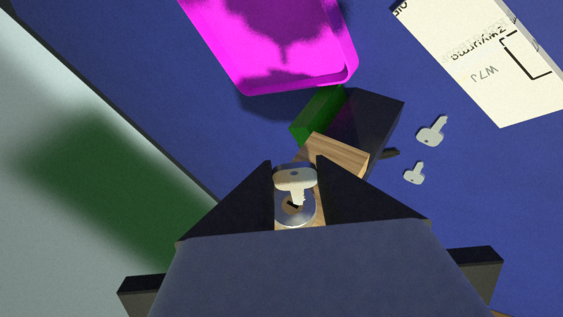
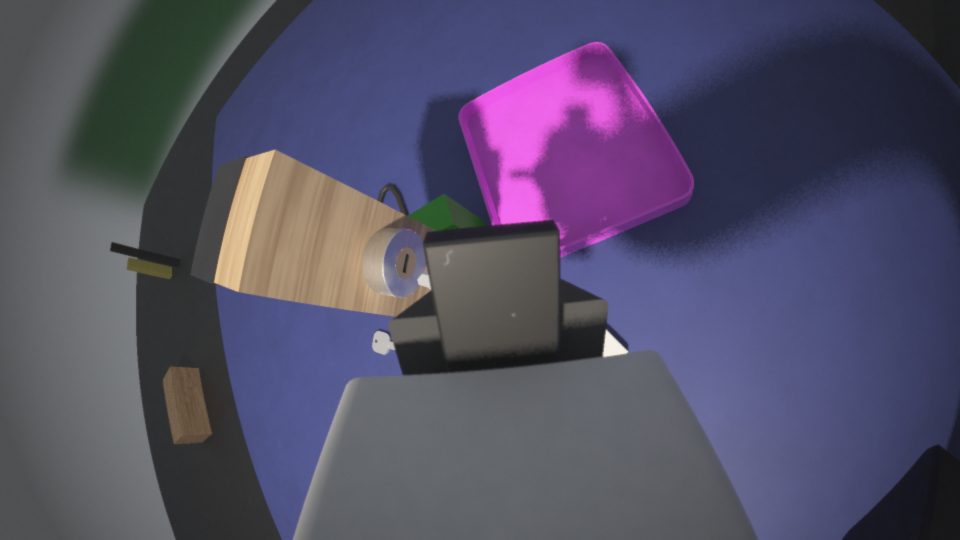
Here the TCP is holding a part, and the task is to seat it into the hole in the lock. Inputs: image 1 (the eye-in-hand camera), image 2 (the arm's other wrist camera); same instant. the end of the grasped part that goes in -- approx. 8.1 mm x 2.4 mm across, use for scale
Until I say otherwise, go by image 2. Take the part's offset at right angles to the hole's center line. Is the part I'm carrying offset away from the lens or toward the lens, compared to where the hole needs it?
It's offset toward the lens.

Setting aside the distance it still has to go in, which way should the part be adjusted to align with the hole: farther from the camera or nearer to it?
Farther

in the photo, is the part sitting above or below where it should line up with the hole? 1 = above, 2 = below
2

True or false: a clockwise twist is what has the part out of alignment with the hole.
False

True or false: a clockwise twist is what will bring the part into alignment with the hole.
True

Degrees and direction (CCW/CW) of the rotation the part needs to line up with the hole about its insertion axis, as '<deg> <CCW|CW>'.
36.7 CW
